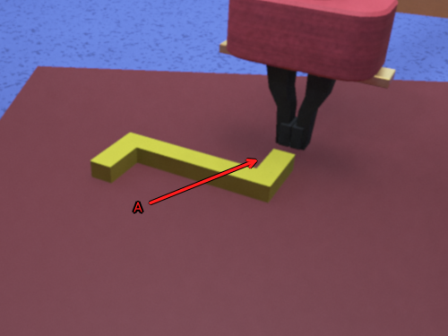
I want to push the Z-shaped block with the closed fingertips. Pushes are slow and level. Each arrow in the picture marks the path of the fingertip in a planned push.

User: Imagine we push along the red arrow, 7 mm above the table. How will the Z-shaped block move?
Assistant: It slides, and turns counterclockwise by about 25° (seen from above).
